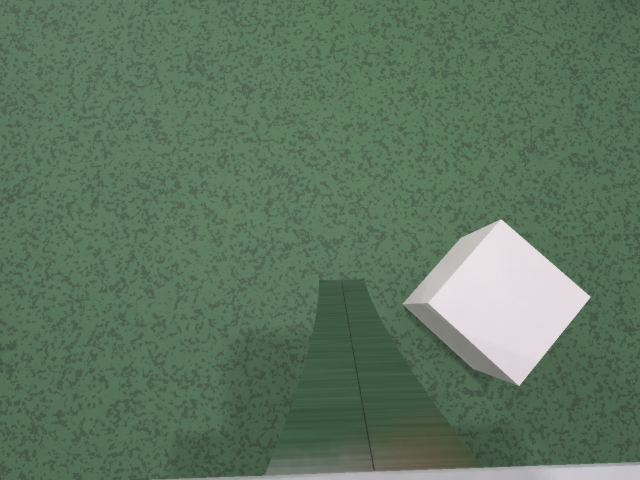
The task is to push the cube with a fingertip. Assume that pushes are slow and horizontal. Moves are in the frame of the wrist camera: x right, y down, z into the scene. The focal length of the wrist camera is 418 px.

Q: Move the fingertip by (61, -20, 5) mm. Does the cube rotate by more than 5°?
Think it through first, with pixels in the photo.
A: The push goes from (340, 286) to (525, 223).
In the photo, it goes mostly right.
The center of mass is at (485, 300). Projected to the push's height, it's at (497, 300).
The push's line passes above the center of mass.
Pushing right, above the center of mass, turns it clockwise.
Answer: Yes

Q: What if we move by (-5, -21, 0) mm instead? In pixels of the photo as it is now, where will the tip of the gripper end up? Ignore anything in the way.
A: (326, 220)

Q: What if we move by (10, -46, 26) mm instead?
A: (362, 158)

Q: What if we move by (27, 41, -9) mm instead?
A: (432, 428)

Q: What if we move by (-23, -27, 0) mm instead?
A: (267, 203)

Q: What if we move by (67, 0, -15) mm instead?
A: (579, 292)
